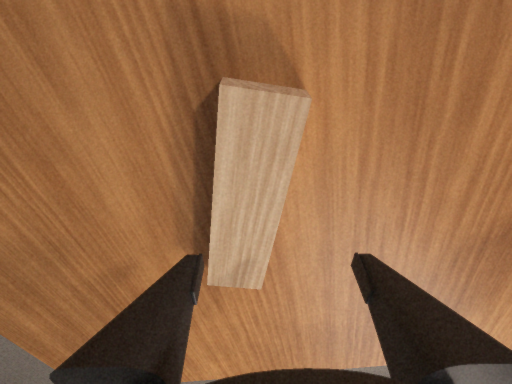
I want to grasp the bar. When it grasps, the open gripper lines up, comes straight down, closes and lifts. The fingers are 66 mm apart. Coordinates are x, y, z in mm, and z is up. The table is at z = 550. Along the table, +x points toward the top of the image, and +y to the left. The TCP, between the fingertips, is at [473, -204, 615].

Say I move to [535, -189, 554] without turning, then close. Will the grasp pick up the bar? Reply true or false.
false
